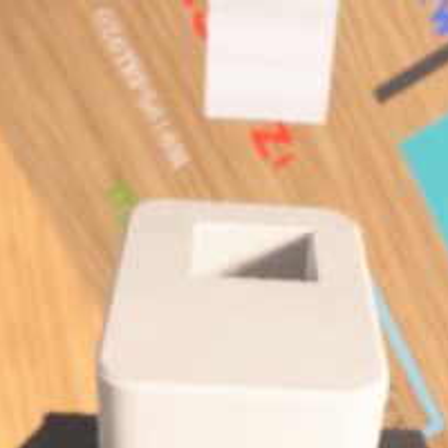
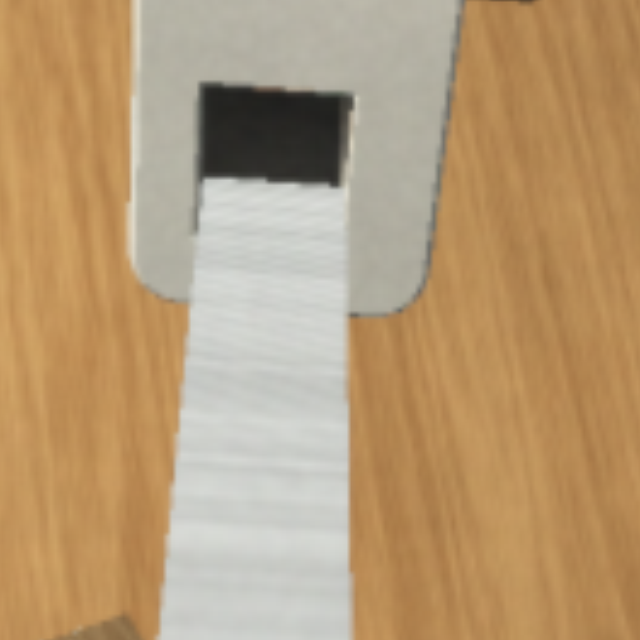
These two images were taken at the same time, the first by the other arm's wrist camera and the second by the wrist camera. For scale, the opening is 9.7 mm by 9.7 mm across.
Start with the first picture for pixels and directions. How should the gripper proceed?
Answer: It's lined up and straight, so slide it straight in.
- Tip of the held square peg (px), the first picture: (264, 101)
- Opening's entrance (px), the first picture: (254, 251)
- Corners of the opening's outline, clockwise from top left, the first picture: (198, 223), (310, 229), (316, 281), (193, 274)
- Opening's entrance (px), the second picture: (272, 167)
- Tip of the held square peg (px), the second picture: (269, 249)
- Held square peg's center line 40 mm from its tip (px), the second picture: (253, 615)
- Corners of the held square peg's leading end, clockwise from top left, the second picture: (203, 175), (344, 186), (331, 320), (196, 310)
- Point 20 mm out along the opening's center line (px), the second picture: (266, 309)
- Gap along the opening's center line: 11.7 mm
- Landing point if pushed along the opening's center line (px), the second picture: (272, 169)
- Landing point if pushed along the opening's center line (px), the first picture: (254, 250)
